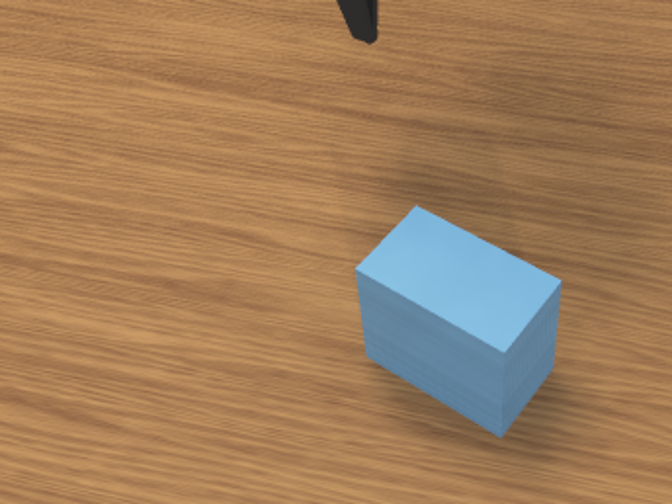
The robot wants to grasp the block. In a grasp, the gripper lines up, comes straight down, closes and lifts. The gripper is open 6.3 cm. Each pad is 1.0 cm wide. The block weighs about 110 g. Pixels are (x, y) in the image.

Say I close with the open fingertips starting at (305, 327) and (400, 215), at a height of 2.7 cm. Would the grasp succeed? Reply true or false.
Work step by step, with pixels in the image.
Way in: clear.
Between the pads: nothing. They close 0.9 cm to the side of it.
Answer: false
